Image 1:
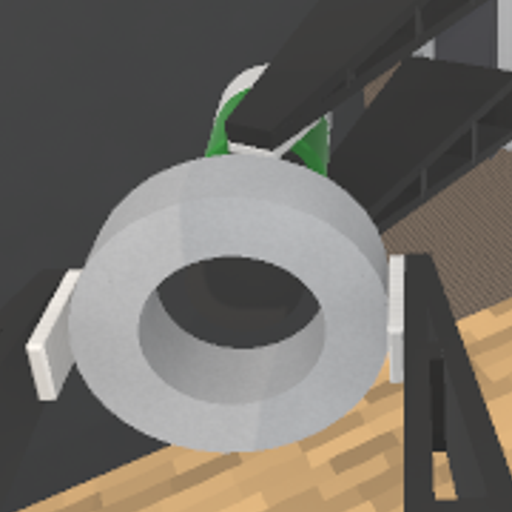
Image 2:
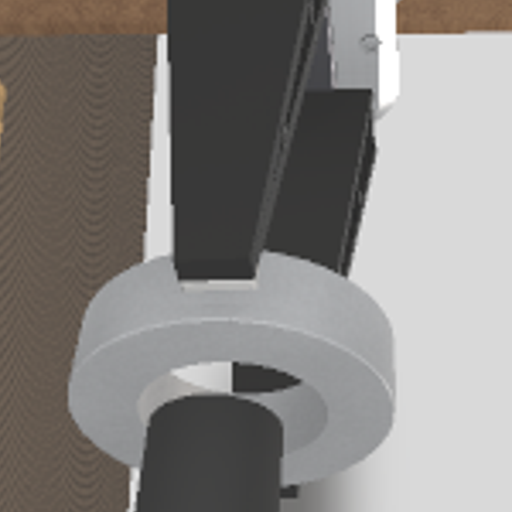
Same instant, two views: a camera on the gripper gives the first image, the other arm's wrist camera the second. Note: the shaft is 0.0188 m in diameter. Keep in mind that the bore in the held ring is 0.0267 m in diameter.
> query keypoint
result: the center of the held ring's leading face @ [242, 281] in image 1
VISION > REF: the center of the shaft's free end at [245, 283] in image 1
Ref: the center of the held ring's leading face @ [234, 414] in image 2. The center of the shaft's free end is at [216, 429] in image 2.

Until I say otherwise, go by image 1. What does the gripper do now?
It's lined up and straight, so push it straight on.
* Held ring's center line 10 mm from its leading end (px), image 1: [234, 325]
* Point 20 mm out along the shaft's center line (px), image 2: [229, 313]
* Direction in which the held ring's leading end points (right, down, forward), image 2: [0.02, 0.74, -0.67]
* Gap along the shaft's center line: 2.2 mm
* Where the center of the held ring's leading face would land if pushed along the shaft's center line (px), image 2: [232, 428]
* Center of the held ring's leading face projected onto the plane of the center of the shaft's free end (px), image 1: [244, 271]
